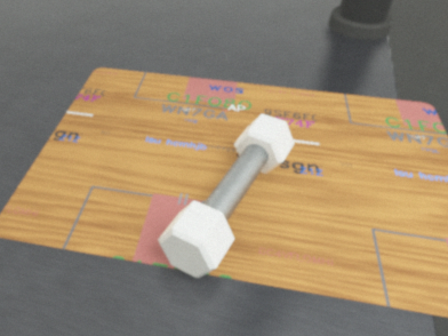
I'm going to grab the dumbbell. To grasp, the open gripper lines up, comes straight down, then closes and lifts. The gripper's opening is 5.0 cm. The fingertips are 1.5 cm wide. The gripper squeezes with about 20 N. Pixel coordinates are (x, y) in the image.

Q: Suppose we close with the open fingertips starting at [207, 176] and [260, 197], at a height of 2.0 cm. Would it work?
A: Yes.
